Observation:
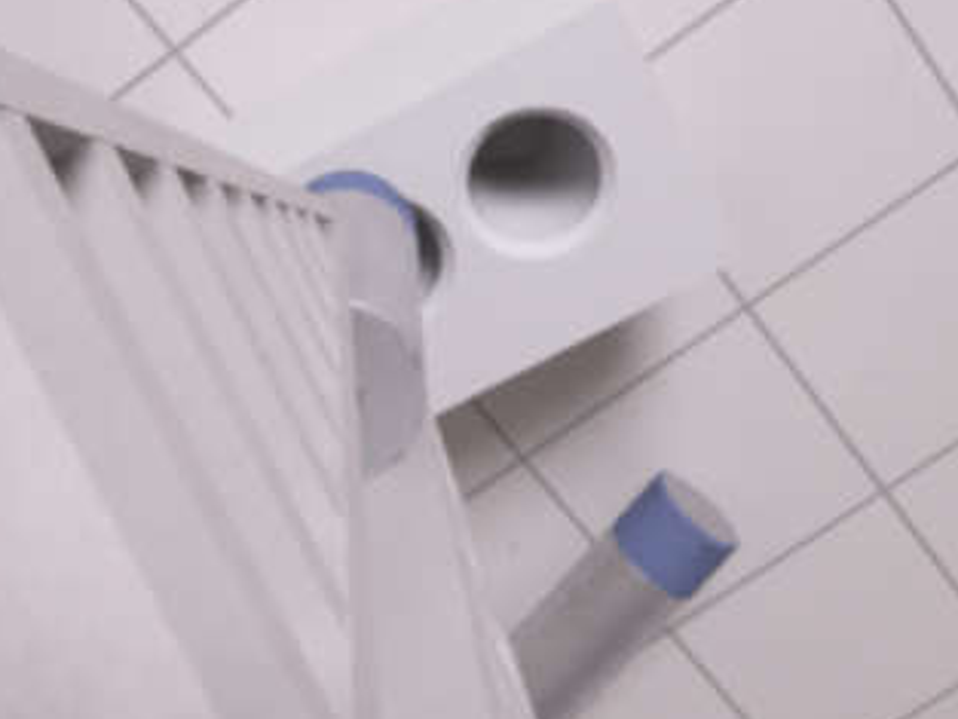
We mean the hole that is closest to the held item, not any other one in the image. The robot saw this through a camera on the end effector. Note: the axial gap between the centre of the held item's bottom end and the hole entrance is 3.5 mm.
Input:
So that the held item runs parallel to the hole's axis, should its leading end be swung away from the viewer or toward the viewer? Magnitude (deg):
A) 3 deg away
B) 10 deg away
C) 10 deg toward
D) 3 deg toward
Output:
C
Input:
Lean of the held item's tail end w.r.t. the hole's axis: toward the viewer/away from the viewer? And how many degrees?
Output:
10 deg toward
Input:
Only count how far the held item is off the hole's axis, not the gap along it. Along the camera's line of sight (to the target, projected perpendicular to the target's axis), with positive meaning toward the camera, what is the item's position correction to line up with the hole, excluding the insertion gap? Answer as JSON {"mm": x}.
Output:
{"mm": -7.6}
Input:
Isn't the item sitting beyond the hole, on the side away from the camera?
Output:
No
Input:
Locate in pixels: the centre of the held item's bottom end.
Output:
(349, 235)
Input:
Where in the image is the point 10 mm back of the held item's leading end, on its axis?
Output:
(347, 251)
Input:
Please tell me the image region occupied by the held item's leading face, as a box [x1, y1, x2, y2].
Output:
[282, 169, 416, 300]
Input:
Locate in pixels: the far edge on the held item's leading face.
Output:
(355, 300)
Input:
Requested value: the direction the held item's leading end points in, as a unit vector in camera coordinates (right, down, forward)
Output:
[0.00, -0.16, 0.99]
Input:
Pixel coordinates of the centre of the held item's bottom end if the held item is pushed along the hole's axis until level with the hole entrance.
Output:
(348, 226)
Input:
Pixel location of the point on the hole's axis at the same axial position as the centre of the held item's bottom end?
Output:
(376, 277)
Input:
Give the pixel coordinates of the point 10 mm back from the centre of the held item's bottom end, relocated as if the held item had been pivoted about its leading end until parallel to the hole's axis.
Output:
(351, 262)
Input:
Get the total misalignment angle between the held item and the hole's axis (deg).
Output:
10
